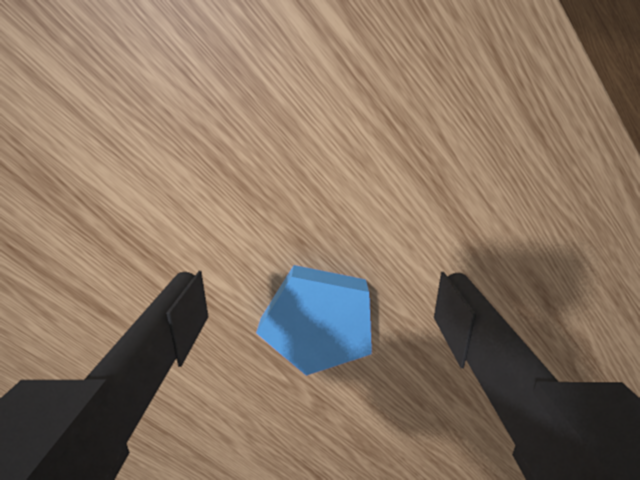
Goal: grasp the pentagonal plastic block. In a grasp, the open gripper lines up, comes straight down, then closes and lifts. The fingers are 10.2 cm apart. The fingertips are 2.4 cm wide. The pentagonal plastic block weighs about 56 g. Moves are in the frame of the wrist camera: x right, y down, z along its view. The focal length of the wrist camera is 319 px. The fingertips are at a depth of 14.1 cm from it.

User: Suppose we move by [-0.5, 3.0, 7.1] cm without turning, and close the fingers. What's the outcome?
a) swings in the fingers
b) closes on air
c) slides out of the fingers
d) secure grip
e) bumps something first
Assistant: d
